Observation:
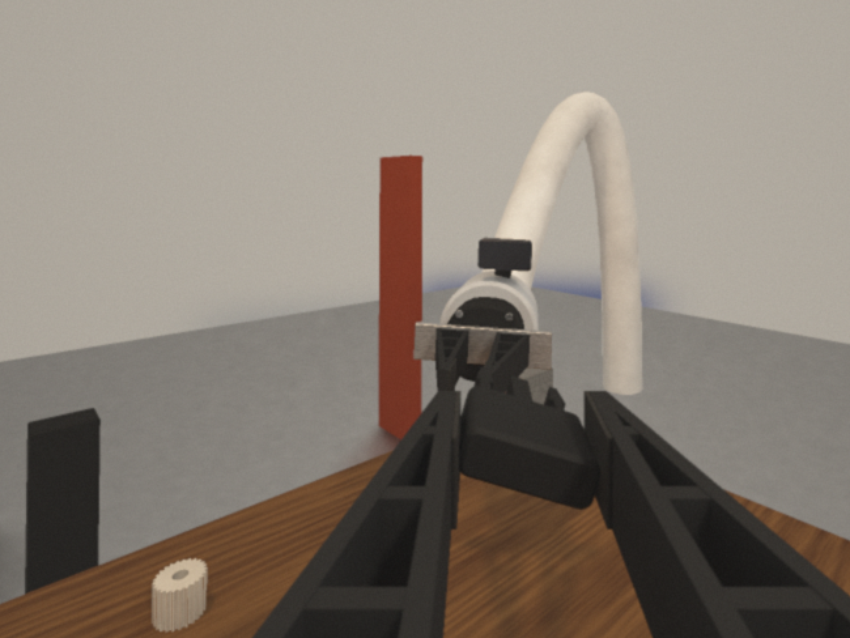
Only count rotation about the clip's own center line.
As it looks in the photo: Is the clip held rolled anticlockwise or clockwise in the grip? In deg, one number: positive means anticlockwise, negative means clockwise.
-16

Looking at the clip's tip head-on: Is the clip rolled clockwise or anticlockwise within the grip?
anticlockwise

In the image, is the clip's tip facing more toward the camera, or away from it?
away
